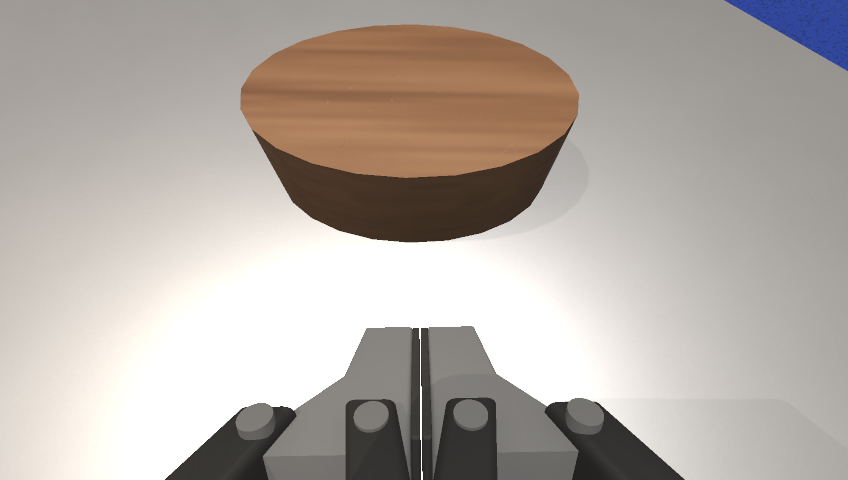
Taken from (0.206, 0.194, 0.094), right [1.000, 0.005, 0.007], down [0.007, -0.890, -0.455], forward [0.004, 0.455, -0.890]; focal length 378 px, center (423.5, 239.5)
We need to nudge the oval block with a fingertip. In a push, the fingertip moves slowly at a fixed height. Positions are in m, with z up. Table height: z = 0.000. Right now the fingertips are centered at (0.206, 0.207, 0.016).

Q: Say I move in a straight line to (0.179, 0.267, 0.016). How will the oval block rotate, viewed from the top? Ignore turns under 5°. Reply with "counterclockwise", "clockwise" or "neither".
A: clockwise
